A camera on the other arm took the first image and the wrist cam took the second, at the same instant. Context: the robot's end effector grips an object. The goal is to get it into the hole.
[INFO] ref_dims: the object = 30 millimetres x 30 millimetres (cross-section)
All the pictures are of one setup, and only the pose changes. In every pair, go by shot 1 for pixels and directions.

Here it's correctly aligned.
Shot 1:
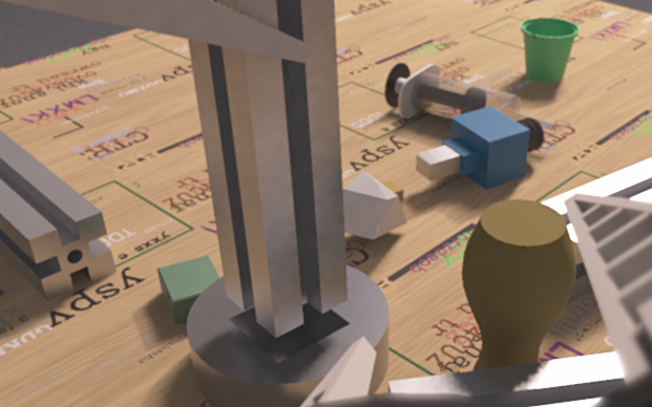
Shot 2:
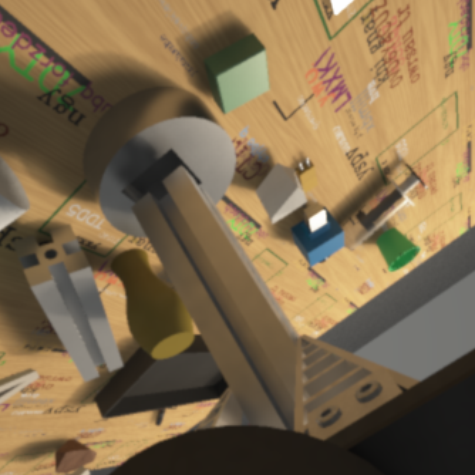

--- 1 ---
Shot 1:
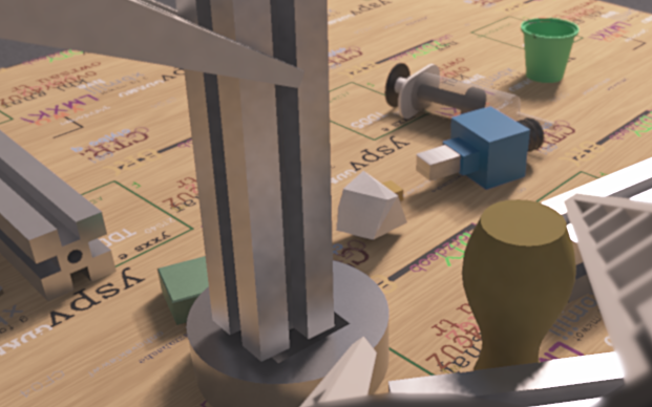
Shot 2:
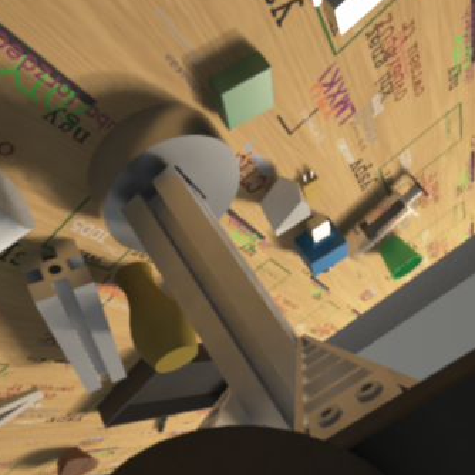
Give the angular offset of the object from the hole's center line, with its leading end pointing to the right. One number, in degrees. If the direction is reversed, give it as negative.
-2

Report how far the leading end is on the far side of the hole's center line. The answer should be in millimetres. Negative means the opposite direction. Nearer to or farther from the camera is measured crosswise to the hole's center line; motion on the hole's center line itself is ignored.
-4.0

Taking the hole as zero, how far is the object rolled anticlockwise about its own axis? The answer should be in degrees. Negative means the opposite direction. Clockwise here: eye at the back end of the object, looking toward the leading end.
0

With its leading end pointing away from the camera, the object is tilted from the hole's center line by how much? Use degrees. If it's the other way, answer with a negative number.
-3

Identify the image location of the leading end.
(273, 323)

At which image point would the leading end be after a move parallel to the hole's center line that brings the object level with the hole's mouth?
(274, 330)
